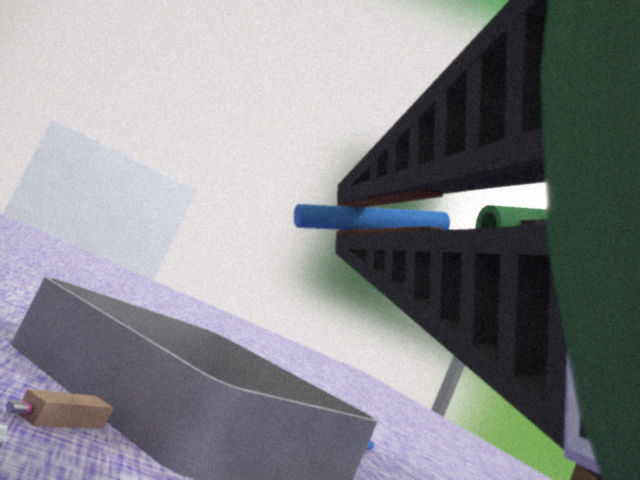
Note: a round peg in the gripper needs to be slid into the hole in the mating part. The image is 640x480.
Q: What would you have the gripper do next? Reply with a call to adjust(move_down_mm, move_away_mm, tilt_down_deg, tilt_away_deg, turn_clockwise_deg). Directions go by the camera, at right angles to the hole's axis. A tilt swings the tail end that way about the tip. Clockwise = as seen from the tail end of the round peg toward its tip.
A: adjust(0.3, -0.3, -1, 0, 0)
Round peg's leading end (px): (445, 223)
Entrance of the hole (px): (487, 227)
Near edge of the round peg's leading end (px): (451, 223)
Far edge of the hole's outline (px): (479, 226)
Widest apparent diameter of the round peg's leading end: 22 px
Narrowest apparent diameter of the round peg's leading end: 12 px
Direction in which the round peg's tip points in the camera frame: [0.94, 0.03, 0.34]
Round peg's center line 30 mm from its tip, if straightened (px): (321, 215)
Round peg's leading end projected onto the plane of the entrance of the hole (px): (486, 225)
